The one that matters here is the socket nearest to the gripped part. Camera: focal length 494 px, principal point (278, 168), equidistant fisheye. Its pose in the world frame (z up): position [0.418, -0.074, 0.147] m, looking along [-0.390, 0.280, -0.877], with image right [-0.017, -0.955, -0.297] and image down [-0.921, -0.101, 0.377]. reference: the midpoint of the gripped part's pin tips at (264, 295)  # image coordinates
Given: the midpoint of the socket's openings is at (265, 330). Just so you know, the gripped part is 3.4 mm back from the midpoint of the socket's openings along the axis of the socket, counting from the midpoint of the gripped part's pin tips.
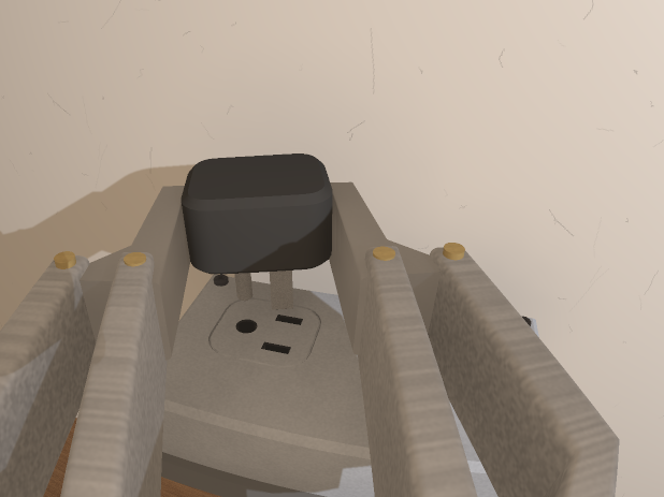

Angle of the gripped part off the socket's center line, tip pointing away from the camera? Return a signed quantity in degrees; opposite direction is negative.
1
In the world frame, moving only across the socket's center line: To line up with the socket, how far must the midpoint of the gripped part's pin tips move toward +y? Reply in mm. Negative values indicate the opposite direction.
-4.1
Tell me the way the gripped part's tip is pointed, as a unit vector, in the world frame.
[-1.00, -0.02, -0.03]
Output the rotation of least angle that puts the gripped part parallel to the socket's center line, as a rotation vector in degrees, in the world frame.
[0, 2, -1]
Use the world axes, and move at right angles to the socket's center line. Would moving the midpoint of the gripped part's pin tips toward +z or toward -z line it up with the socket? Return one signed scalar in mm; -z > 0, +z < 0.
-11.2
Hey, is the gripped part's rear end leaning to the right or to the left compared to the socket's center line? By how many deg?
left, 2°
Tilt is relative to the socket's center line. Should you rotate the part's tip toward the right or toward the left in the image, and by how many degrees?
Toward the left, 2°
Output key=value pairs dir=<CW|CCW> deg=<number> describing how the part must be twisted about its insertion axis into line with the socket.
dir=CW deg=20
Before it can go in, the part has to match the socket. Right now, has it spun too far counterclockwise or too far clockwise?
counterclockwise
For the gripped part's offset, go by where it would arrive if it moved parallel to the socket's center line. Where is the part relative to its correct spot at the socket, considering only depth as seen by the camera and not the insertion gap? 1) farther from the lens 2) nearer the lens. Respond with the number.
1
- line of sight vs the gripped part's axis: 51°
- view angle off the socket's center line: 48°
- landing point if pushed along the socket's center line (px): (264, 304)
